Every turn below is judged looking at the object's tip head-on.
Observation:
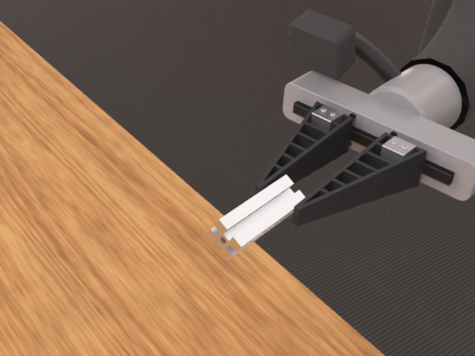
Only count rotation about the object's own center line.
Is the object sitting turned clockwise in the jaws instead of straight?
yes

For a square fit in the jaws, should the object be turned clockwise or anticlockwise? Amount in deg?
30° anticlockwise
